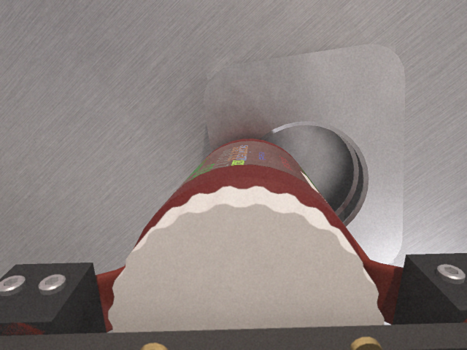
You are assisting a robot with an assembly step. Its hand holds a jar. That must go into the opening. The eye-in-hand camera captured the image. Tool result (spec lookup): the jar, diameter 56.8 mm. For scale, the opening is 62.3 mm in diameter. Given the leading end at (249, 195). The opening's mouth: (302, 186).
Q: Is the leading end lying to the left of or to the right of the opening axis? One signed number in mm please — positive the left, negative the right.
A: 26.9
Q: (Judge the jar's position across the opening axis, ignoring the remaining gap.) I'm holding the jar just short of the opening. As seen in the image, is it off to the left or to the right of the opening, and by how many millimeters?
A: To the left, 26.9 mm
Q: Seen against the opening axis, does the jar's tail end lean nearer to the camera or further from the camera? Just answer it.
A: Nearer
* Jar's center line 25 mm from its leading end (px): (248, 212)
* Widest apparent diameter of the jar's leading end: 106 px
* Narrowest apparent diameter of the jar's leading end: 101 px
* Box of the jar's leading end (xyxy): [196, 142, 302, 243]
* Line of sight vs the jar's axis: 17°
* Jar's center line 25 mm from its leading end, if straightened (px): (249, 216)
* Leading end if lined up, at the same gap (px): (304, 190)
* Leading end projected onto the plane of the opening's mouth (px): (249, 190)
